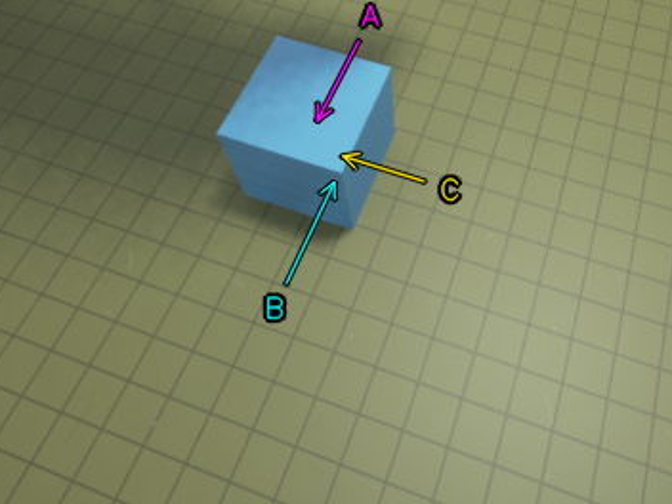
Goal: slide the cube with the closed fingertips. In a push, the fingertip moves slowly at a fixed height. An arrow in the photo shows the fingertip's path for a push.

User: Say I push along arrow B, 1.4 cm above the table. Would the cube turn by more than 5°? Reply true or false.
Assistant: true
